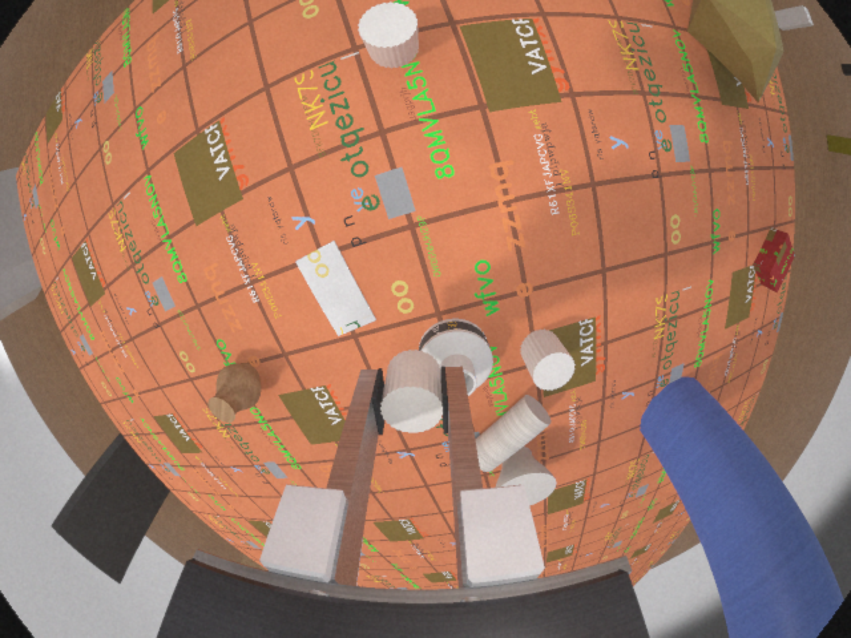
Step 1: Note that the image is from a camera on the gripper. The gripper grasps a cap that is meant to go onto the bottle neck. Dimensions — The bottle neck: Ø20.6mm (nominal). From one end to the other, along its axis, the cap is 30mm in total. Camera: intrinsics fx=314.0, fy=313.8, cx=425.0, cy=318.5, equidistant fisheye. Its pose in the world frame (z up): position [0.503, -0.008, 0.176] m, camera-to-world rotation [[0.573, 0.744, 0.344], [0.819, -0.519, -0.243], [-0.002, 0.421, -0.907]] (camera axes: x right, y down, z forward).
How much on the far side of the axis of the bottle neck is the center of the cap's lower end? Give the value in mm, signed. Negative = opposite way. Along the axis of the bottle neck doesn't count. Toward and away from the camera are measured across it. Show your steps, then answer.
Leading end at x=413, y=372, bottle neck at x=458, y=384
Gap along the axis ≈ 4.9 mm
Pushed straight on, it lands at x=414, y=367
Its miss has a component of 20.0 px closer to the camera
Scale that way ≈ 1.5 px/mm
Offset = 20.0 / 1.5 = 13.3 mm
Final answer: -13.3
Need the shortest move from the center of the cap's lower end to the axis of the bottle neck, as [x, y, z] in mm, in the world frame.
[23.6, 13.1, 0.0]
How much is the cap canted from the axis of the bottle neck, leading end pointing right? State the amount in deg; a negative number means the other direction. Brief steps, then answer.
Leading end at x=413, y=372
30 mm back along its center line: x=411, y=411
If it were straight, that would be at x=411, y=411
The difference has a component of 0.0 px right
At about 2.28 px/mm, that's 0.0 / 2.28 = 0.0 mm
Its back end leans asin(0.0 / 30) = 0° that way
Final answer: 0
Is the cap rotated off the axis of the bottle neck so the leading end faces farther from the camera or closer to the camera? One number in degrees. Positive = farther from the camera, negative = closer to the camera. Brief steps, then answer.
If it were straight, the cap would be seen about 35° from end-on
It's seen about 35° from end-on
Its back end leans 35 - 35 = 0°
Final answer: 0
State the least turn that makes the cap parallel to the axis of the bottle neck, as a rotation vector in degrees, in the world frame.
[0, 0, 0]
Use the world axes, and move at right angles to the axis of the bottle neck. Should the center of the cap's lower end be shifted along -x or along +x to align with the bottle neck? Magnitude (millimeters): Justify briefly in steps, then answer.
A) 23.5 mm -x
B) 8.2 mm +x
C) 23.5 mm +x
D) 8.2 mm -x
Move right ≈ 23.5 mm, along [0.52, 0.85, 0.00]
Move farther from the camera ≈ 13.3 mm, along [0.85, -0.52, 0.00]
x: 23.5 × 0.52 + 13.3 × 0.85 = 23.5 mm
Final answer: C
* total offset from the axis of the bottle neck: 27.0 mm
